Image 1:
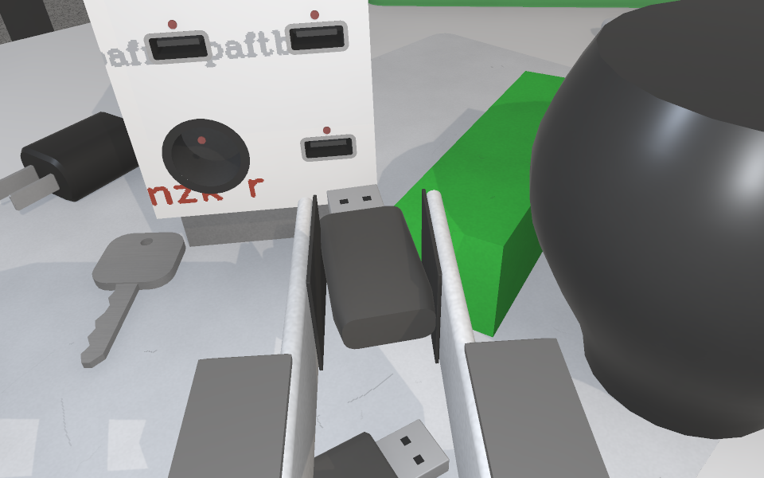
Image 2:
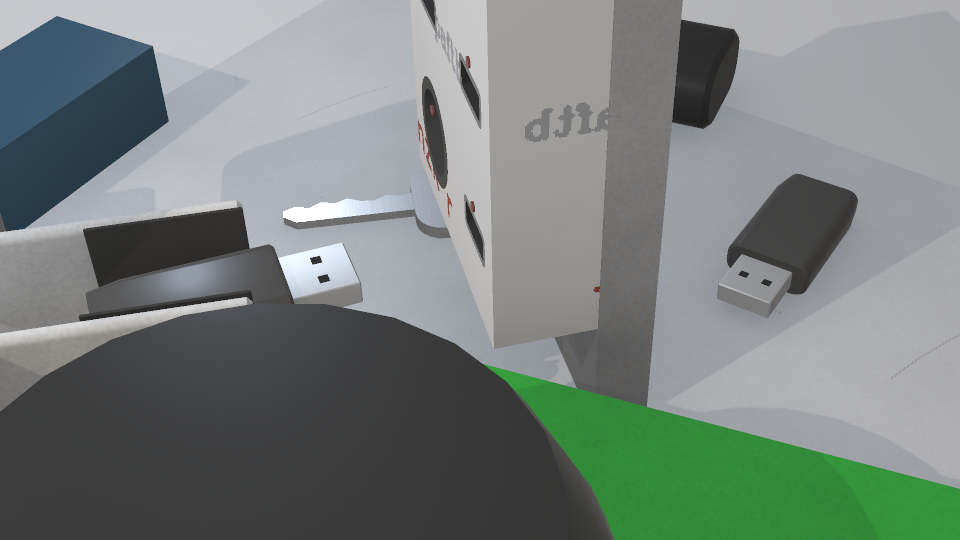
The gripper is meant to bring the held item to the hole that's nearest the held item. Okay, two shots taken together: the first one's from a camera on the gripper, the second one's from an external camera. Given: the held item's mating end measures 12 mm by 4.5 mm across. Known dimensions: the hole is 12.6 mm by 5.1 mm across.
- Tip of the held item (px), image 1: (352, 194)
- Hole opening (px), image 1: (328, 148)
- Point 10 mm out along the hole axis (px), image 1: (329, 167)
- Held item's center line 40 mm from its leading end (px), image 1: (384, 312)
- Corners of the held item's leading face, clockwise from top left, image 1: (326, 190), (376, 183), (377, 199), (328, 205)
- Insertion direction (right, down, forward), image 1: [-0.10, -0.61, 0.79]
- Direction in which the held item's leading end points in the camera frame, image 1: [-0.19, -0.60, 0.78]
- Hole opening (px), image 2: (474, 230)
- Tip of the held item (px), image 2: (353, 271)
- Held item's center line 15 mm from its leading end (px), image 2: (268, 292)
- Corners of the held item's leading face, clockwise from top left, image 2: (342, 241), (361, 282), (363, 302), (345, 260)
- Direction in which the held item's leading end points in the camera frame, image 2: [0.94, -0.24, 0.24]
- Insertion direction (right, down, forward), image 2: [0.97, -0.18, 0.17]
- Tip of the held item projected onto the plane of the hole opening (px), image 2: (481, 248)
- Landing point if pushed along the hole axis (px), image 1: (347, 147)
